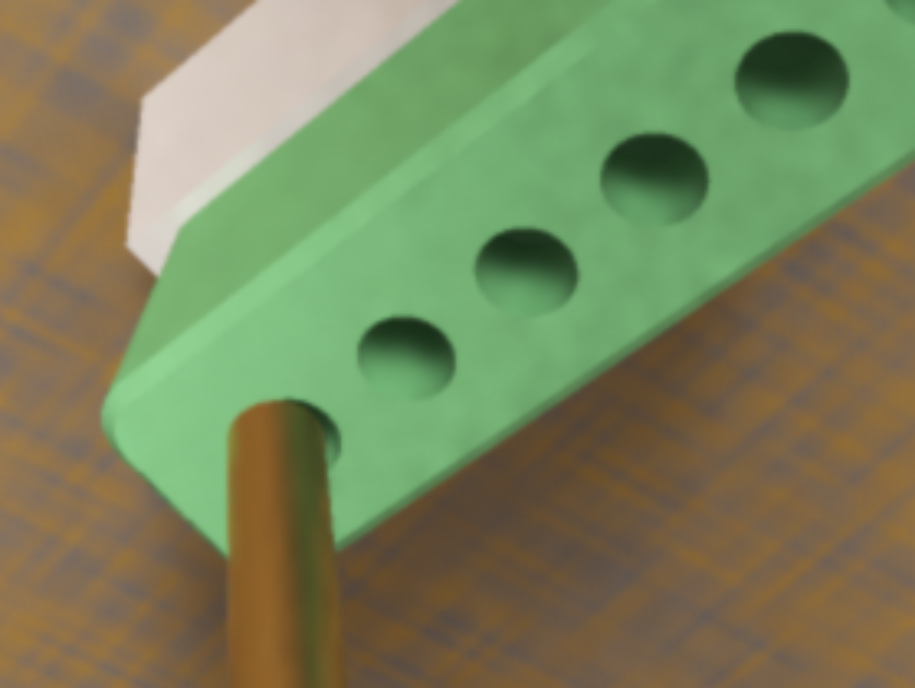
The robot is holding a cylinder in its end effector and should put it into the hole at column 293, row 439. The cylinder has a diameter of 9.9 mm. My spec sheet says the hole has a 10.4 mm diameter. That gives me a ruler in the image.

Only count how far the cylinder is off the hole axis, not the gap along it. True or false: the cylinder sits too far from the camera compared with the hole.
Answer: False

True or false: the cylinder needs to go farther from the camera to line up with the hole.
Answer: True

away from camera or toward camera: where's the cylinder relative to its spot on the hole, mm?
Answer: toward camera, 8.6 mm

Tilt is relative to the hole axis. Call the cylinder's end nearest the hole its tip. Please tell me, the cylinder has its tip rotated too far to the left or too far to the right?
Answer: Too far to the left.

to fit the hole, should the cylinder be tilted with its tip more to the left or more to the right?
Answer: right

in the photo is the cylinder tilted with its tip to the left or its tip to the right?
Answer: left

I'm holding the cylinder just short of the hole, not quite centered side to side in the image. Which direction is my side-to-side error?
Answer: Leftward.
